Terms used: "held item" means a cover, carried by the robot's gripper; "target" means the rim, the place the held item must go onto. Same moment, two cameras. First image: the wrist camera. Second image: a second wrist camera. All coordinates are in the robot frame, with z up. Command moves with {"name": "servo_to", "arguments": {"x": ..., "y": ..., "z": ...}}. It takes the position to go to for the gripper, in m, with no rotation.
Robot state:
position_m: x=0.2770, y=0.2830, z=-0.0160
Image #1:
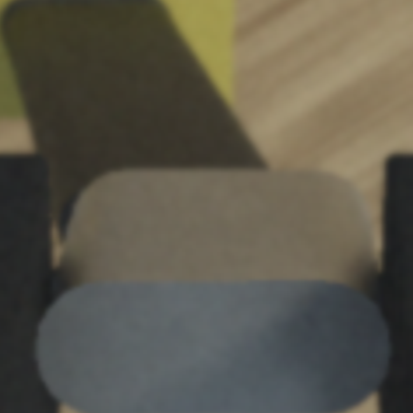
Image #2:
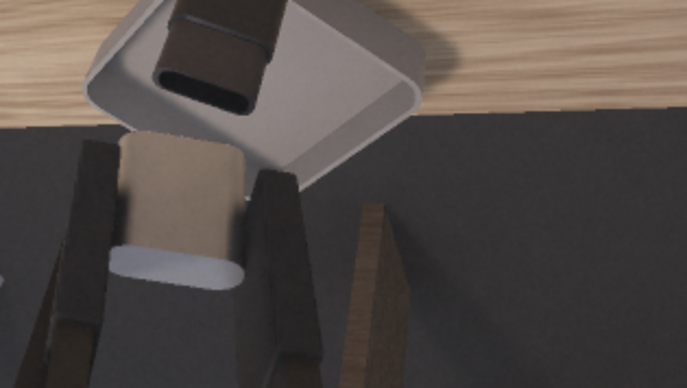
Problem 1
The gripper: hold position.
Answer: {"name": "servo_to", "arguments": {"x": 0.2770, "y": 0.2830, "z": -0.0160}}
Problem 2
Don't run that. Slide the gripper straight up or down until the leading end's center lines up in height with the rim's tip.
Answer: {"name": "servo_to", "arguments": {"x": 0.2770, "y": 0.2830, "z": -0.0253}}
